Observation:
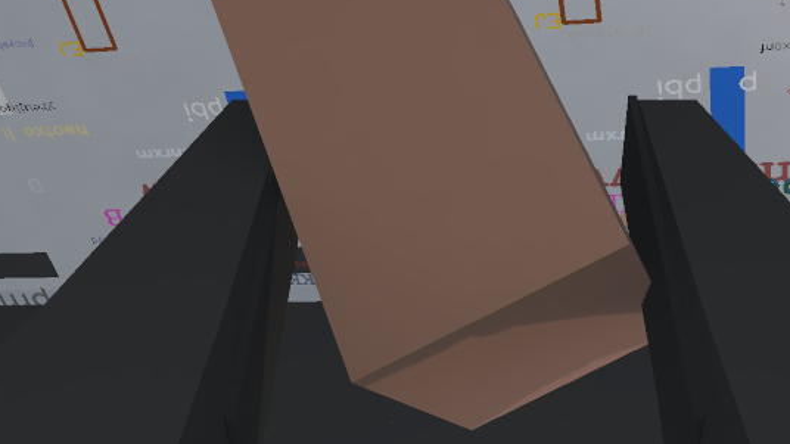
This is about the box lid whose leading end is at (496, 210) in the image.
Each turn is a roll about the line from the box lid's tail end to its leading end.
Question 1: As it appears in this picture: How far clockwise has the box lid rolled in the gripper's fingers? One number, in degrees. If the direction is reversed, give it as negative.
-23
